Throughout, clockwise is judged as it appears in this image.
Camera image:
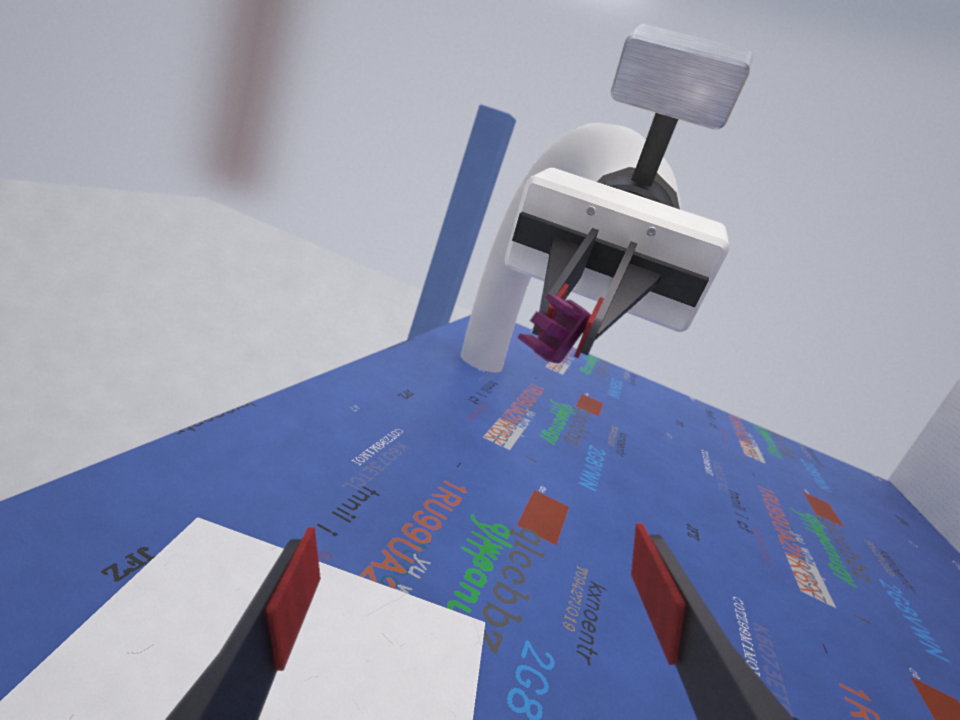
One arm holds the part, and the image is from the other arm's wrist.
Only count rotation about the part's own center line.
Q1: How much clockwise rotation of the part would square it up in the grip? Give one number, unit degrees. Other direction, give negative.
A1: -14
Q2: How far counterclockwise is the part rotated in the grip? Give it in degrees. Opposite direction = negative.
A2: -14
